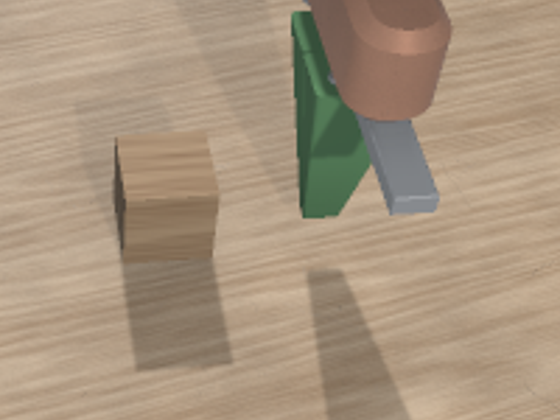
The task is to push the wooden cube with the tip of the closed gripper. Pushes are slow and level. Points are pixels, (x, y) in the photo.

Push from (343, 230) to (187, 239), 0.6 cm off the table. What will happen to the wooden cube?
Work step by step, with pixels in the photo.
In the photo, it goes mostly left.
The center of mass is at (164, 197). Projected to the push's height, it's at (162, 215).
The push's line passes below the center of mass.
Pushing left, below the center of mass, turns it clockwise.
Answer: It slides, and turns clockwise by about 20° (seen from above).
